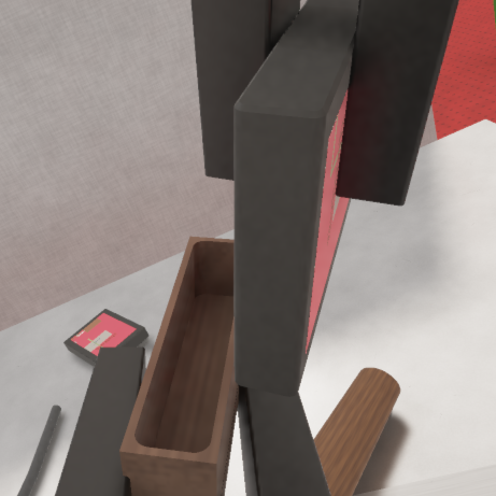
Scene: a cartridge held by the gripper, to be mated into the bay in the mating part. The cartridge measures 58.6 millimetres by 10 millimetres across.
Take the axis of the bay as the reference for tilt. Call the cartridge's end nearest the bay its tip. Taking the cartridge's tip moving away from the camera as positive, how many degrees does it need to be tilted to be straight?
-3°
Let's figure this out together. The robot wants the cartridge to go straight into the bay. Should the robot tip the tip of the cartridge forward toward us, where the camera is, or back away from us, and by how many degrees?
Forward toward us, 3 degrees.
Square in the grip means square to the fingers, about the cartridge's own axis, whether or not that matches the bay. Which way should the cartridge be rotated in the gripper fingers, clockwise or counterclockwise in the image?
Clockwise
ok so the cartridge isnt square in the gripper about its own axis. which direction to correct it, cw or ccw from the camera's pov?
cw
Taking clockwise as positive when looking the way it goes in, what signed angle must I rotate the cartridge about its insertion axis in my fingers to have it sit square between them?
2°
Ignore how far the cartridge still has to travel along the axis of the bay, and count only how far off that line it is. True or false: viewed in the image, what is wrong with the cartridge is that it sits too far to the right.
True
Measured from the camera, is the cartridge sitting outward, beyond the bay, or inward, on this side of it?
Outward
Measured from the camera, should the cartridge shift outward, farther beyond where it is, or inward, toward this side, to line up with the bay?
Inward
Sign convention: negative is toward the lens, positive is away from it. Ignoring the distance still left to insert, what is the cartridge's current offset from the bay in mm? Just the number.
2.8
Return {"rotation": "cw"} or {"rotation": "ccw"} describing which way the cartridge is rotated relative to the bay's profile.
{"rotation": "cw"}
